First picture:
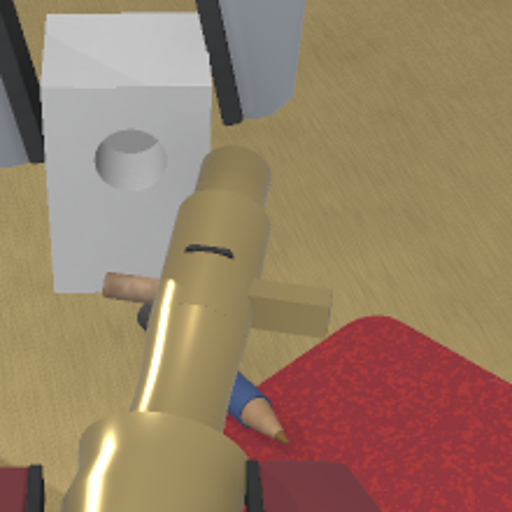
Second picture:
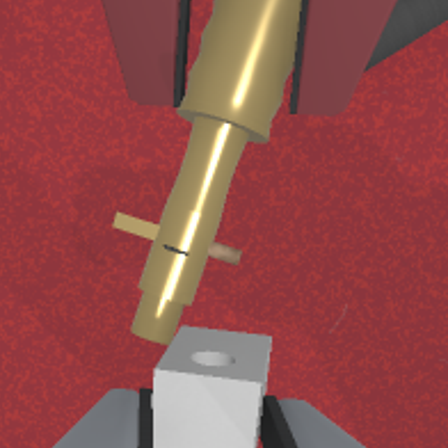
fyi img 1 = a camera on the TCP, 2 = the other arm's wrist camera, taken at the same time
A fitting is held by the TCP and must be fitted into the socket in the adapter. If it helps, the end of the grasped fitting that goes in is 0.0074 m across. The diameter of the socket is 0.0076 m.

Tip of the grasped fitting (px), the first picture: (236, 170)
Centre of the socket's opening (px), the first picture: (130, 160)
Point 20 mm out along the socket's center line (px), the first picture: (131, 274)
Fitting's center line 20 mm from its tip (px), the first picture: (201, 317)
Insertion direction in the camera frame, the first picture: [-0.03, -0.65, 0.76]
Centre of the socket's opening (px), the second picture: (212, 358)
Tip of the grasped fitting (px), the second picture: (150, 337)
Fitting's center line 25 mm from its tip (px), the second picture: (198, 197)
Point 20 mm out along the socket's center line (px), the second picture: (223, 242)
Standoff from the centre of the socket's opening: 2 mm
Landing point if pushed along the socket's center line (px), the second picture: (149, 351)
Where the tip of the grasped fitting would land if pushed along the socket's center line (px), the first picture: (235, 157)
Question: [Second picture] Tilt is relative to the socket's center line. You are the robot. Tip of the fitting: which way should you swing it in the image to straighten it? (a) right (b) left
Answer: a
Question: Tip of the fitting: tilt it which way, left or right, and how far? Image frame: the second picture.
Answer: 15° to the right
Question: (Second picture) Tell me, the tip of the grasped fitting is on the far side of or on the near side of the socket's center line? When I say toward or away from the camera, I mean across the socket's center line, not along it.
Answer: Far side
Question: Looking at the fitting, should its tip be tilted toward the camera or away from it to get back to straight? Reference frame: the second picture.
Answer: away
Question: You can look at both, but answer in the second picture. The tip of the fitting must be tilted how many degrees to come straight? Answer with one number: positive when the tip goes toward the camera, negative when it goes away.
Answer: -11°
